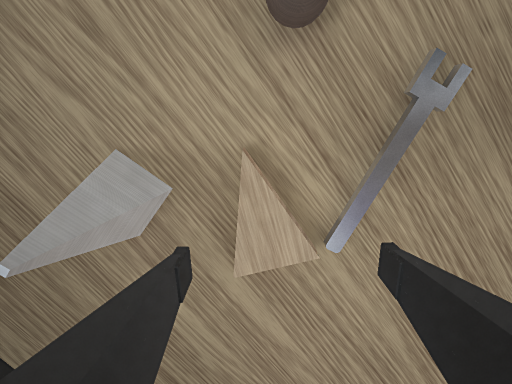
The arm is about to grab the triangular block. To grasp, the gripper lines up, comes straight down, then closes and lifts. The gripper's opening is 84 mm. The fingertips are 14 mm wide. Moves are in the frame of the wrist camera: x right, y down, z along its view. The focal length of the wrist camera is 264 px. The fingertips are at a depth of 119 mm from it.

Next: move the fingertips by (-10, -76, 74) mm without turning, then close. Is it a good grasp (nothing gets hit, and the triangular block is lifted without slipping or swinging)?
No
